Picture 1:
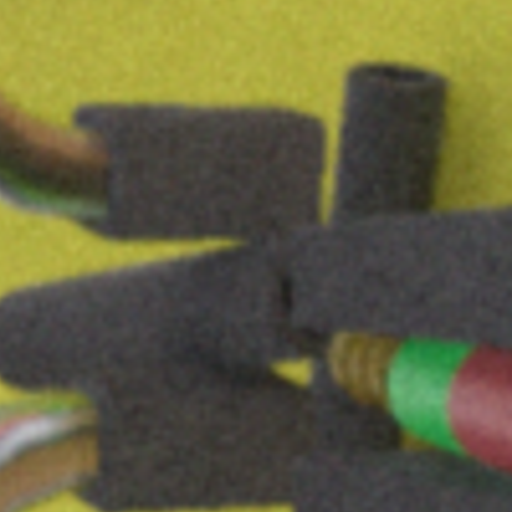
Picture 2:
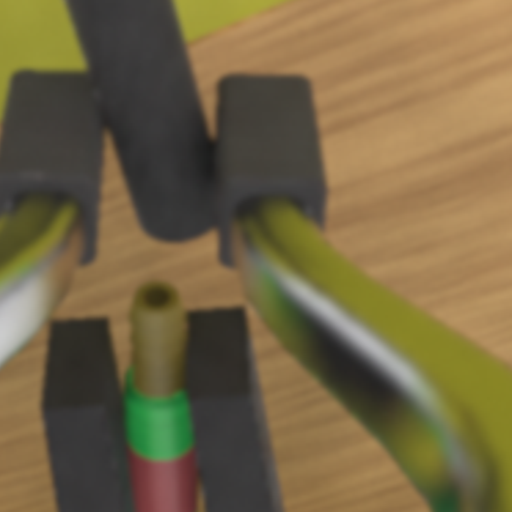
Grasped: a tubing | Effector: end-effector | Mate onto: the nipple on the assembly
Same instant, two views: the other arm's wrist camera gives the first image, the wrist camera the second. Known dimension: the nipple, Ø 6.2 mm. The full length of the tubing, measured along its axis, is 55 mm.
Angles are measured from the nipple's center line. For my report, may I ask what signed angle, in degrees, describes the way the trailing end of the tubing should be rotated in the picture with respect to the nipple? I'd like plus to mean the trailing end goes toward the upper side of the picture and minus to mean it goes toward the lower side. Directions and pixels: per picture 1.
+12°
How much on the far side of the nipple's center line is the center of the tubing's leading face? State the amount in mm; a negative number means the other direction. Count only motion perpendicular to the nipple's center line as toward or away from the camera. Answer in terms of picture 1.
0.7
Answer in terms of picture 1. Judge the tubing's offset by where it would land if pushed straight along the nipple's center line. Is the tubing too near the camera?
No
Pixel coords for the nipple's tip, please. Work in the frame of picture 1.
(362, 355)
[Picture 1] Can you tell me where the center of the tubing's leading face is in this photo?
(322, 293)
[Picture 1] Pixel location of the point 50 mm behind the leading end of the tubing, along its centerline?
(52, 336)
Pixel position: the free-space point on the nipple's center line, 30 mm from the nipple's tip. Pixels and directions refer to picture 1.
(198, 301)
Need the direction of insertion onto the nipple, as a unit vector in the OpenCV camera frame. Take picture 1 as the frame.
[0.40, 0.08, -0.91]
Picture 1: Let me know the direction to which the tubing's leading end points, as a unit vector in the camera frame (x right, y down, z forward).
[0.46, -0.12, -0.88]
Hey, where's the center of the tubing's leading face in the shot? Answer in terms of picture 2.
(183, 210)
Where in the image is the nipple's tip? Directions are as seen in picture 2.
(156, 297)
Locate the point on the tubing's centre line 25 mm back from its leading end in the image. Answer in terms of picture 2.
(126, 21)
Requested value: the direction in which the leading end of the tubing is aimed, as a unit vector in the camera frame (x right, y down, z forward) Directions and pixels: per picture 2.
[0.22, 0.81, 0.54]
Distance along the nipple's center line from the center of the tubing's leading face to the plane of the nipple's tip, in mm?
10.5 mm
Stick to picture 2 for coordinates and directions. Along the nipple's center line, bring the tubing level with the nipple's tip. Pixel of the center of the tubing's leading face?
(184, 285)
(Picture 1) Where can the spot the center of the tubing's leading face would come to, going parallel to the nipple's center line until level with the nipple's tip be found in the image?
(385, 311)
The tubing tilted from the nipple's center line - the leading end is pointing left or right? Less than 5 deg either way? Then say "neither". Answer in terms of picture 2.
Right
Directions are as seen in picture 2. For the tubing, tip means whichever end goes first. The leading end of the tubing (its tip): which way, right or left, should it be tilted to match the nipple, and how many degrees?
Left, 11°
